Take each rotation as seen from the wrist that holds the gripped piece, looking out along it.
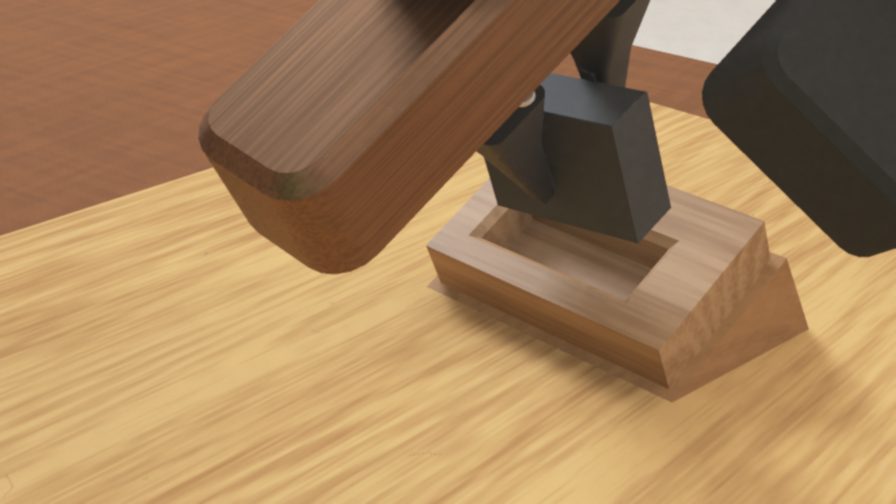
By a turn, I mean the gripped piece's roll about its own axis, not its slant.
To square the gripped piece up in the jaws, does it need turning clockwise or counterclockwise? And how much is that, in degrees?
Clockwise, 10 deg
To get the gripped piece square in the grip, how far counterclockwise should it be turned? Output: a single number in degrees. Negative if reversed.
-10
